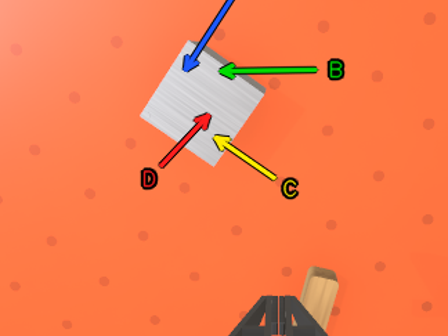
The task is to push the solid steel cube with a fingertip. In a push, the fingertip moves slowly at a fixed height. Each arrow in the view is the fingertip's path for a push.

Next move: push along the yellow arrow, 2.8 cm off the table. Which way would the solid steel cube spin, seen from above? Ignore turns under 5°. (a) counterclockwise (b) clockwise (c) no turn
b
